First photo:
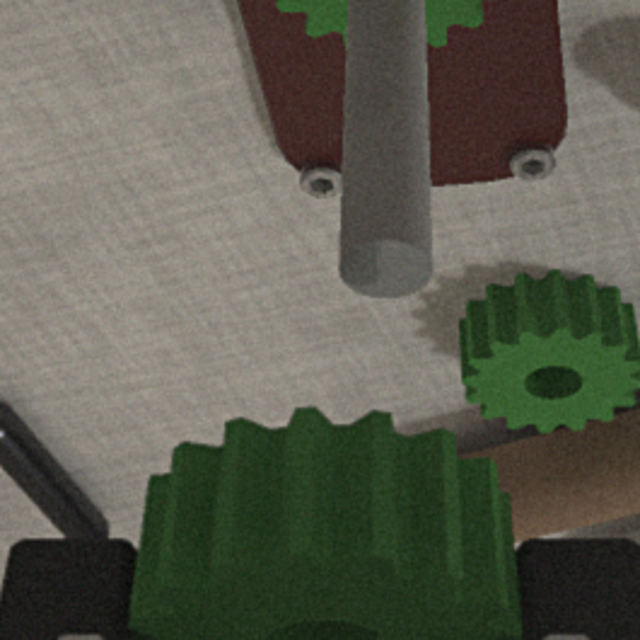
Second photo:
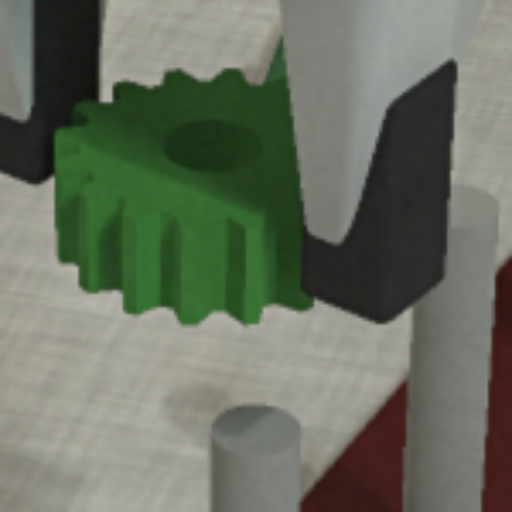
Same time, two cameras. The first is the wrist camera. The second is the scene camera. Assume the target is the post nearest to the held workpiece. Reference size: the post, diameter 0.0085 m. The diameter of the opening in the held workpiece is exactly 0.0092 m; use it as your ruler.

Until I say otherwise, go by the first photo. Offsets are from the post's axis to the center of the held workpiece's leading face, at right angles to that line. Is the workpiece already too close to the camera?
No

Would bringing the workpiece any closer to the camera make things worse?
No

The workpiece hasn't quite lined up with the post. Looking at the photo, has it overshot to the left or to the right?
It has overshot to the left.
